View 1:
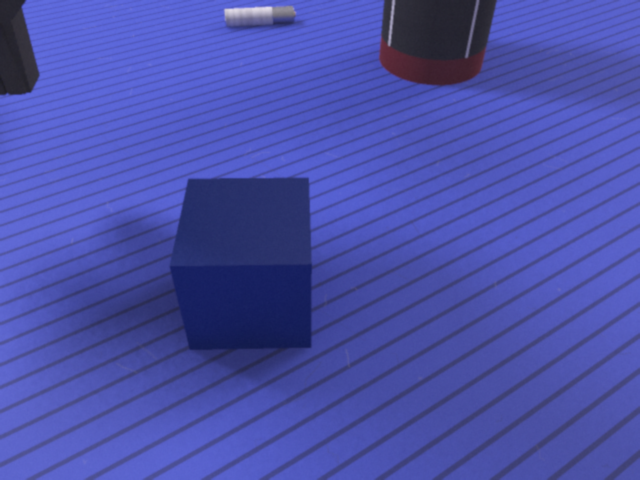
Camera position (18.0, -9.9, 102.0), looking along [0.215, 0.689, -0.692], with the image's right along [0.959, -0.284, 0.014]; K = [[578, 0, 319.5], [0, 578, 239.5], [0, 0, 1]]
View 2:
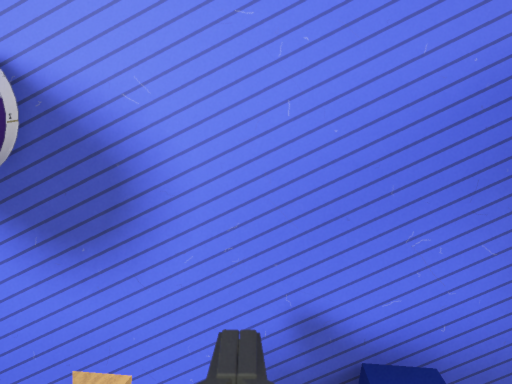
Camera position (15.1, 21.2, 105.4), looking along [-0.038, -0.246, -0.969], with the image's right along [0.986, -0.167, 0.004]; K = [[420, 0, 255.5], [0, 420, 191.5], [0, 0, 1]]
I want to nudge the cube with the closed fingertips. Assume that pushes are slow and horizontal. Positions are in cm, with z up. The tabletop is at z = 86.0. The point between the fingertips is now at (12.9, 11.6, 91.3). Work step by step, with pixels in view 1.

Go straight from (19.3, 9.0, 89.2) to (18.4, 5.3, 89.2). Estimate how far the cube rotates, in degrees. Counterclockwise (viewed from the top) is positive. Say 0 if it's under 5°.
Center of mass: (249, 263)
Path: (208, 145) to (196, 210)
Looking along the push, its line passes 1.8 cm right of the center of mass.
Pushing on the right turns it counterclockwise.
Answer: 20
